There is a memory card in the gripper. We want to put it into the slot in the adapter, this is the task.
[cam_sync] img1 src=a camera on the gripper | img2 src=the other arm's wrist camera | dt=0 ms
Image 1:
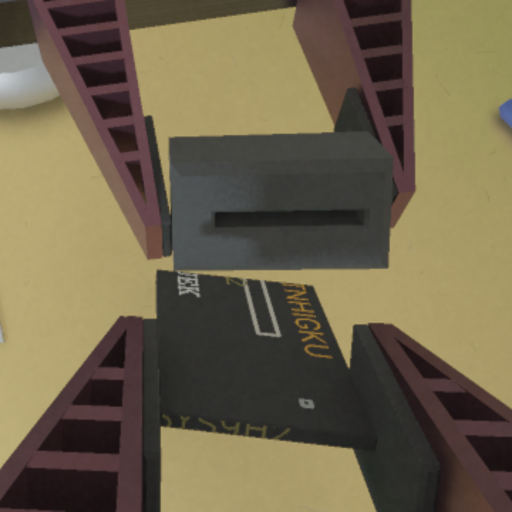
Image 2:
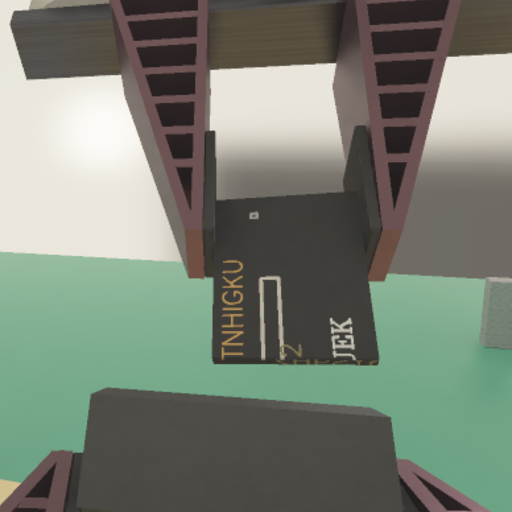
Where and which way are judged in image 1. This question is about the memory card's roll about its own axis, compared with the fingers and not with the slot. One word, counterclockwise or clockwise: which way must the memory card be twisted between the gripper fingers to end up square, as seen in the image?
counterclockwise
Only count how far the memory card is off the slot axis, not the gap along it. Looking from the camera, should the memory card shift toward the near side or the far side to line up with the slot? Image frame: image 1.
Near side
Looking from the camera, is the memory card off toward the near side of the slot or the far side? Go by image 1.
Far side
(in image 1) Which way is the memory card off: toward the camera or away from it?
Away from the camera, 2 mm.
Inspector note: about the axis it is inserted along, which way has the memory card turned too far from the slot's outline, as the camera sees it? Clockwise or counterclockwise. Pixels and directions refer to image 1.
clockwise
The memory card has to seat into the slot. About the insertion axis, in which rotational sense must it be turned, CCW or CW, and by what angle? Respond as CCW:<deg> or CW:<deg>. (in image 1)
CCW:7
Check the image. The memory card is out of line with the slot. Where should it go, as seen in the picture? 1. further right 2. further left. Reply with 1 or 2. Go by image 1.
1
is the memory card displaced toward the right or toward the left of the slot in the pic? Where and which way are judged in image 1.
toward the left
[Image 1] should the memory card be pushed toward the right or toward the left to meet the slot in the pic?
toward the right
